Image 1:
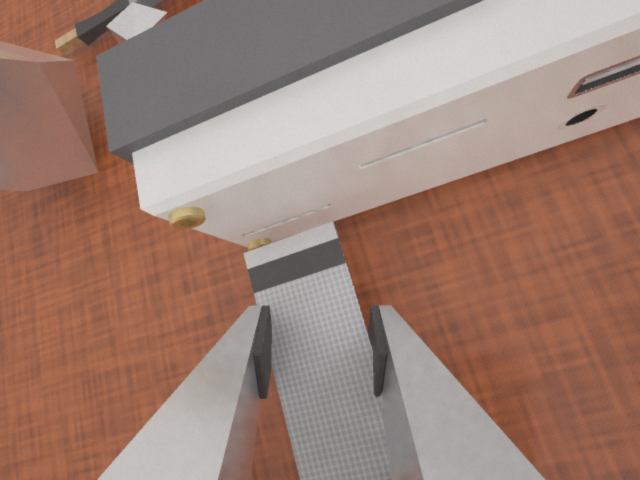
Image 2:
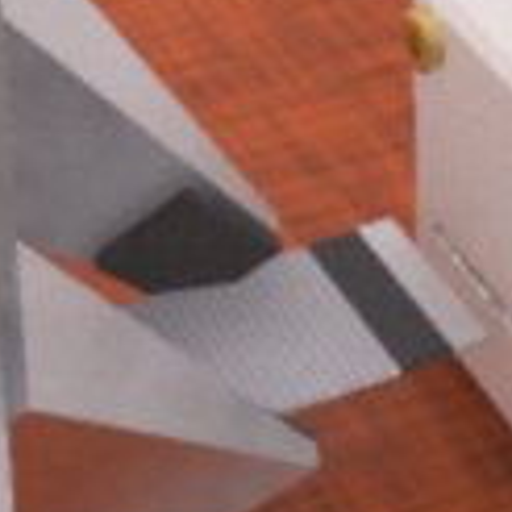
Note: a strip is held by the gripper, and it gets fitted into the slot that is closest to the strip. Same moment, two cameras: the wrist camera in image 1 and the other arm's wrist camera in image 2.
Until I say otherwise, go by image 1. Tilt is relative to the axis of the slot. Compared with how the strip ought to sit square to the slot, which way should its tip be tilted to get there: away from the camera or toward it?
Away from the camera

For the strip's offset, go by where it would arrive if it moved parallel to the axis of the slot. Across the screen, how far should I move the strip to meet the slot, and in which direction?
1 mm to the right

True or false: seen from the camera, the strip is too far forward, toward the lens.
True

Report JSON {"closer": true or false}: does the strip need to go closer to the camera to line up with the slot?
{"closer": false}

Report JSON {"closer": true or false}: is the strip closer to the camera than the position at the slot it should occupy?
{"closer": true}
